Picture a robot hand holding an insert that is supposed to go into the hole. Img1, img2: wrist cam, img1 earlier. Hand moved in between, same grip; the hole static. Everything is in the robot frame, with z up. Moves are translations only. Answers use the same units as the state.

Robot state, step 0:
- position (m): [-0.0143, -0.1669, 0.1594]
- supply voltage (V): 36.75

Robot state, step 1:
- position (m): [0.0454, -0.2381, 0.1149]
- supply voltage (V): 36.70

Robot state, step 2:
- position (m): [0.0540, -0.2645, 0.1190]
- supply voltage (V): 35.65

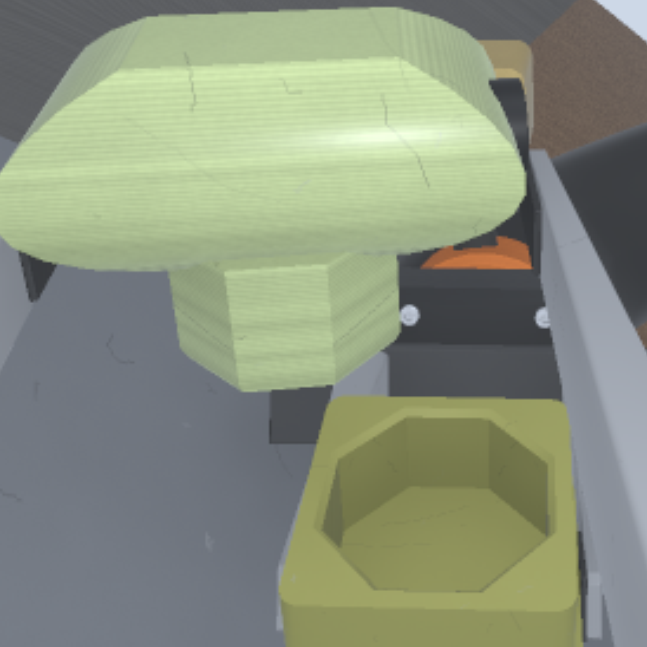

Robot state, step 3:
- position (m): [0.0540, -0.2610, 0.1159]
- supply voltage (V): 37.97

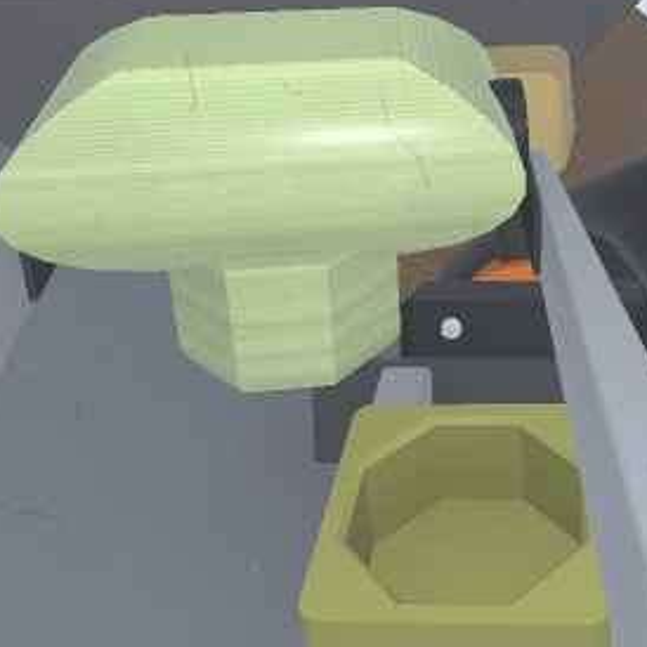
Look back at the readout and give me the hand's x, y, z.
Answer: [0.0540, -0.2610, 0.1159]

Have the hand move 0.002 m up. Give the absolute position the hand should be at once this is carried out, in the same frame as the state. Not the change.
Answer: [0.0540, -0.2610, 0.1179]
